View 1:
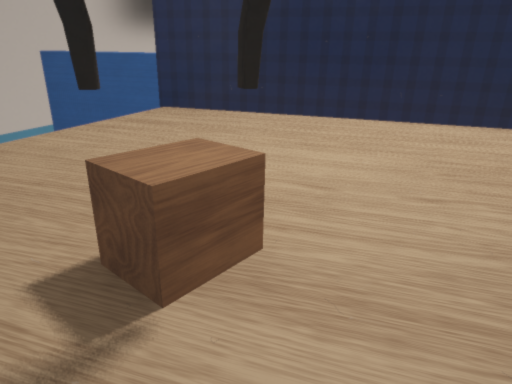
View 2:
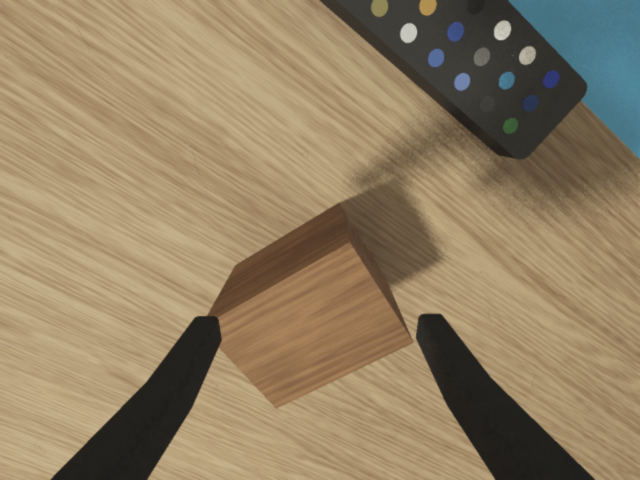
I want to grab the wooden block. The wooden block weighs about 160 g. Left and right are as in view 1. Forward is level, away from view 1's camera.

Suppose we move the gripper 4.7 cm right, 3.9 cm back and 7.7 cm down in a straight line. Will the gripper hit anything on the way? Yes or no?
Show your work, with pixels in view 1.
Path of the gripper's tip: (173, 88) to (286, 306)
Height above the table: 9.8 cm to 2.2 cm
Nothing is in the way.
Answer: No
